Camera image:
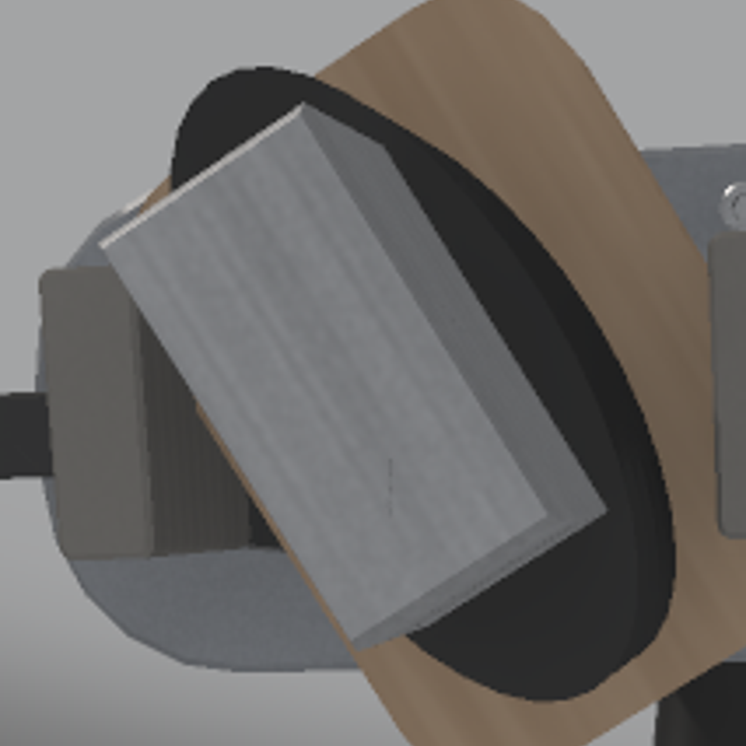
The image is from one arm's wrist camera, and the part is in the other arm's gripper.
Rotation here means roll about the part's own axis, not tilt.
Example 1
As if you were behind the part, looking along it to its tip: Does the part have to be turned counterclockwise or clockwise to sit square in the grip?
Counterclockwise
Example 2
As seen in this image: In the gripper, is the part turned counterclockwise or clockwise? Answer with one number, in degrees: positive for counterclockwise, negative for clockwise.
30
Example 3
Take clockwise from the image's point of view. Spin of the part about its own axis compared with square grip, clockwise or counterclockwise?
Counterclockwise
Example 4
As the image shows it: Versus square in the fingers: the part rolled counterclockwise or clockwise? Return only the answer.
Counterclockwise
